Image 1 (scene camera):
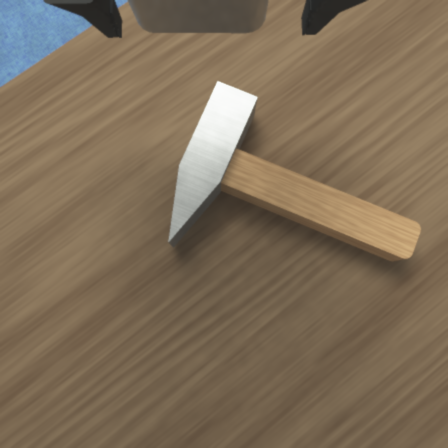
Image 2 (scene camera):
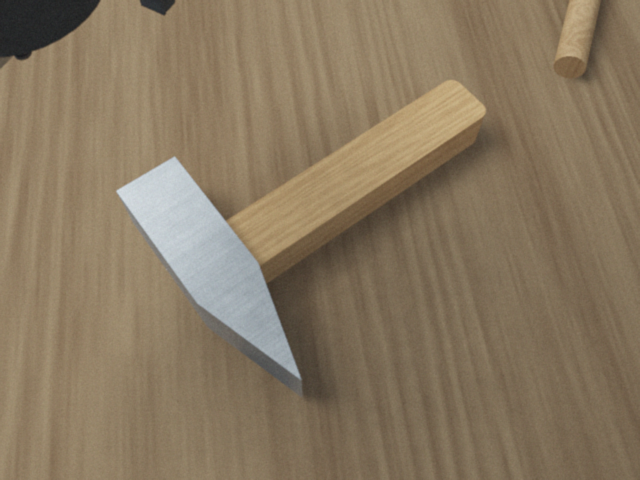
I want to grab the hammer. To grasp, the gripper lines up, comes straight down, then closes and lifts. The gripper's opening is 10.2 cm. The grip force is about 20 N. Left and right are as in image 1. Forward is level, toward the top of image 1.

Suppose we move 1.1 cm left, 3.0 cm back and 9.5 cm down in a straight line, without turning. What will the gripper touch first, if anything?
Nothing
